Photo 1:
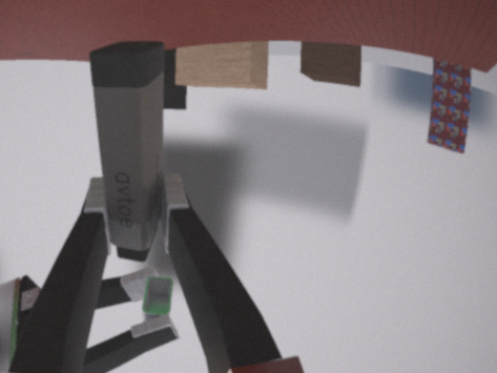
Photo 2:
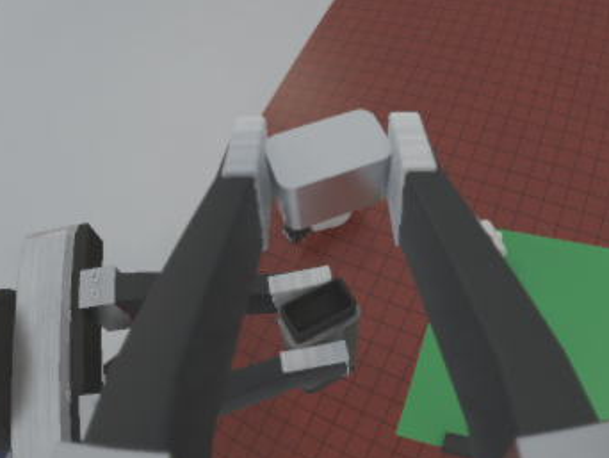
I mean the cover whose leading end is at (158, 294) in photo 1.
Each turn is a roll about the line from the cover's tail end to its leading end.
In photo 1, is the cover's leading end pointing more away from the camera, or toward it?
toward

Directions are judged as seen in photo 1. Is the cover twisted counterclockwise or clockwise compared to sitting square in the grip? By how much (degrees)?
20° clockwise

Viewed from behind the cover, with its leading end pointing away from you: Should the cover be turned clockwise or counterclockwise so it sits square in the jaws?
clockwise

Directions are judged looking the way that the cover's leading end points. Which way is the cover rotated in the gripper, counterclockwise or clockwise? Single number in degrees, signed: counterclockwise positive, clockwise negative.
+20
